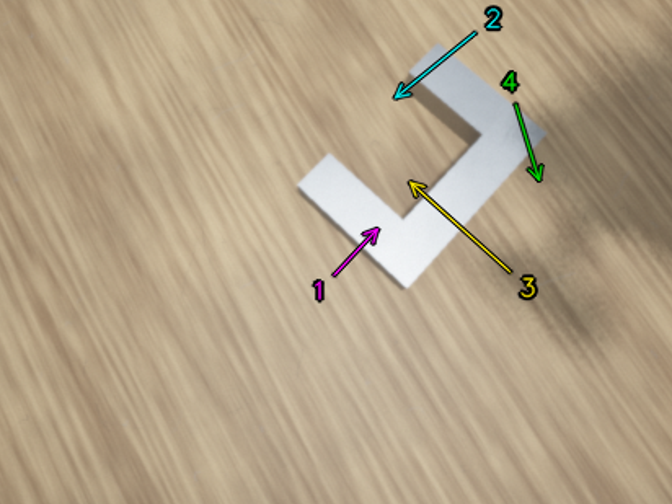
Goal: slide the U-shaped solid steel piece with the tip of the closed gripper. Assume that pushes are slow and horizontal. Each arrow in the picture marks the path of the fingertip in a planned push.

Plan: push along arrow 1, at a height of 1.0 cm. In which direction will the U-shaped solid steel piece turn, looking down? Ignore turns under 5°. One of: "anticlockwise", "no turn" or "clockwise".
no turn
